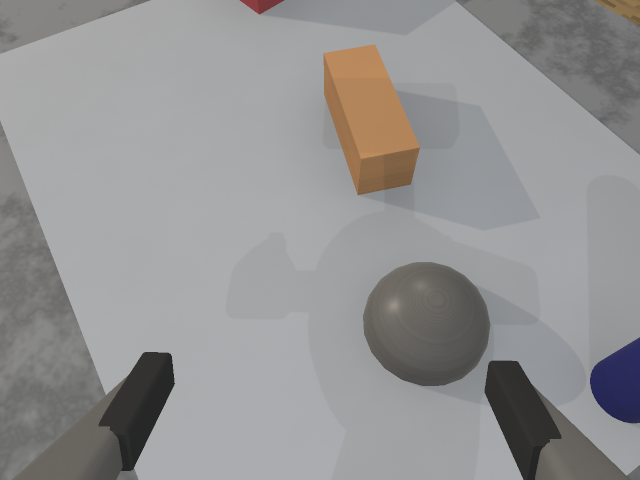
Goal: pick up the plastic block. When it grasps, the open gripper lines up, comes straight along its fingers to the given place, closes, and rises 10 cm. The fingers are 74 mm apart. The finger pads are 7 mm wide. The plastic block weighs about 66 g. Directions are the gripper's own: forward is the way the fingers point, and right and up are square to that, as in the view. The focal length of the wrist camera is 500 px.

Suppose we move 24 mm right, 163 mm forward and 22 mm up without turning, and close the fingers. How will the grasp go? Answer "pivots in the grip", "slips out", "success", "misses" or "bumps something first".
success
